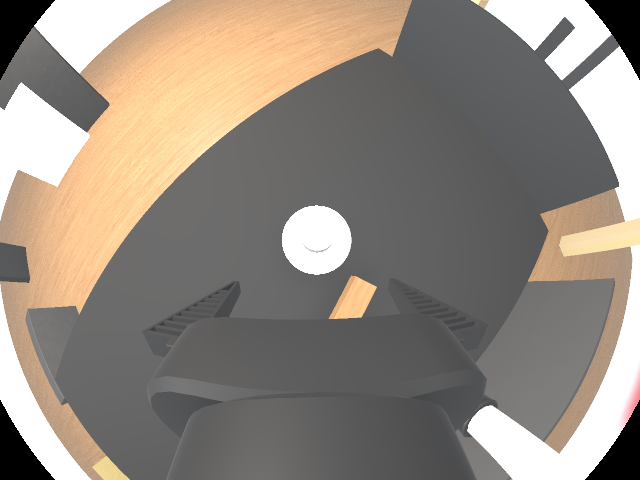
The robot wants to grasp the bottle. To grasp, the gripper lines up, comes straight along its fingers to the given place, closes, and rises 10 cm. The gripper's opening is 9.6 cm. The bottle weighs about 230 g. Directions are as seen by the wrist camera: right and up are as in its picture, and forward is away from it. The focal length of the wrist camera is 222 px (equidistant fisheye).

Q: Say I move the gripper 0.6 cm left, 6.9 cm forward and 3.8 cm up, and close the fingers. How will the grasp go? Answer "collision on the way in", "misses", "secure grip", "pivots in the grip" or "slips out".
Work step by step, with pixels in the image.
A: Open fingertips: (259, 231) and (361, 230)
Their height above the table: 8.9 cm
Way in: clear.
The fingers overlap it by 4.6 cm from their tips.
Width at the pads: 6.2 cm
Once gripped, the pads press on it about 5° from head-on.
Weight: about 230 g
Center of mass: (316, 244)
The pads can hold that.
Answer: secure grip
